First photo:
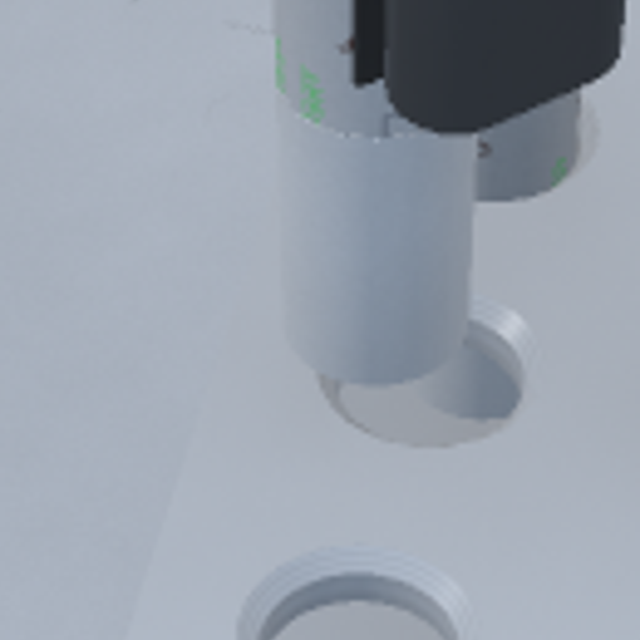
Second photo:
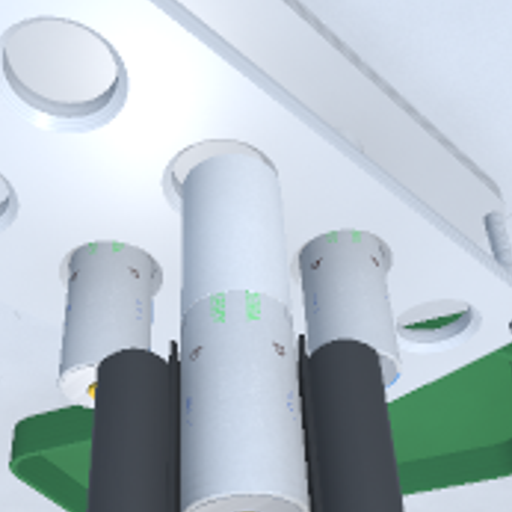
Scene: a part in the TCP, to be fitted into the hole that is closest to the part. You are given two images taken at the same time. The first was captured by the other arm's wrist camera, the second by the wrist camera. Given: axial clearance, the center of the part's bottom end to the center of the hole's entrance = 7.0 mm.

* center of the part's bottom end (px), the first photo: [375, 322]
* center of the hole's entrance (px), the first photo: [430, 364]
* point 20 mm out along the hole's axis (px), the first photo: [435, 213]
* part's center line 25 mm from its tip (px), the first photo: [377, 121]
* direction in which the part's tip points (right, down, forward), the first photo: [0.03, 0.59, 0.80]
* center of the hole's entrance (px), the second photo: [220, 185]
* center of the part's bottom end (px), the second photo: [231, 190]
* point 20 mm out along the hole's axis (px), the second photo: [223, 263]
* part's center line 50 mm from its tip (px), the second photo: [241, 427]
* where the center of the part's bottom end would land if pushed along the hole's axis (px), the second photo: [230, 164]
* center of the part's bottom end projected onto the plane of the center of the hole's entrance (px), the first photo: [375, 373]
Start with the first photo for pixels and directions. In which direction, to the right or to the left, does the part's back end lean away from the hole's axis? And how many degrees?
0.0°
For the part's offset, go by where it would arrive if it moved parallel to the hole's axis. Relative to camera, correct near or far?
Far
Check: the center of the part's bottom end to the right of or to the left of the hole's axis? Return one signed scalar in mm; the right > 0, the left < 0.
-5.5
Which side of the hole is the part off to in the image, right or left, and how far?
Left, 5.5 mm
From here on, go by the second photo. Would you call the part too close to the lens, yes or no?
Yes
